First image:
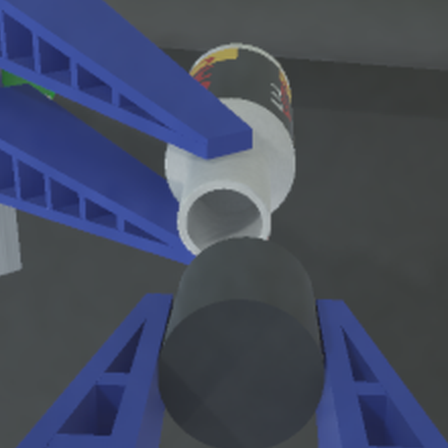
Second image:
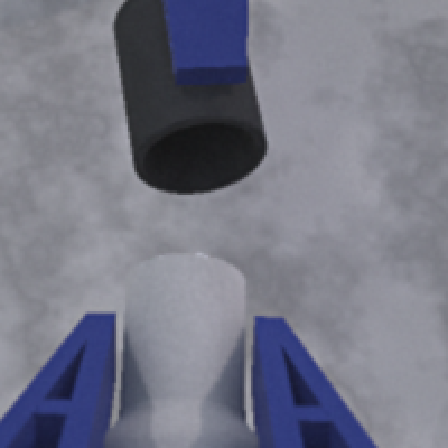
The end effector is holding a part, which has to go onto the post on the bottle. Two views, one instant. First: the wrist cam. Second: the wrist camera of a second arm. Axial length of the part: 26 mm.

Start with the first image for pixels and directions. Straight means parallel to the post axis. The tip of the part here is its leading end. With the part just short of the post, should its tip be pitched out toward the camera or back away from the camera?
Out toward the camera
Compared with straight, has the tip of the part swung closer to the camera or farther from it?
farther
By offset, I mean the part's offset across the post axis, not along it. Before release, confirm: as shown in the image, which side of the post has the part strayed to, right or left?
Right
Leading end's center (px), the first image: [245, 301]
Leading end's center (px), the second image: [200, 158]
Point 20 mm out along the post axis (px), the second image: [189, 154]
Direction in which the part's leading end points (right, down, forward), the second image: [0.14, 0.88, -0.44]
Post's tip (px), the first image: [224, 224]
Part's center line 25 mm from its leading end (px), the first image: [240, 375]
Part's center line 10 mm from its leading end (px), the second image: [190, 103]
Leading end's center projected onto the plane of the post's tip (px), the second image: [198, 294]
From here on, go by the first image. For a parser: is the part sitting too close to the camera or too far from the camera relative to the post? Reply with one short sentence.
It is too far from the camera.
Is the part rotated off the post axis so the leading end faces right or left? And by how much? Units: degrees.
Right, 1 degree
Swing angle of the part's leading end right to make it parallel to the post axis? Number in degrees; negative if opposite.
-1
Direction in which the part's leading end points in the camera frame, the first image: [0.05, -0.33, 0.94]
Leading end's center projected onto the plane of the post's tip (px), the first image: [248, 234]
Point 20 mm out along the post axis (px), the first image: [218, 282]
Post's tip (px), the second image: [185, 280]
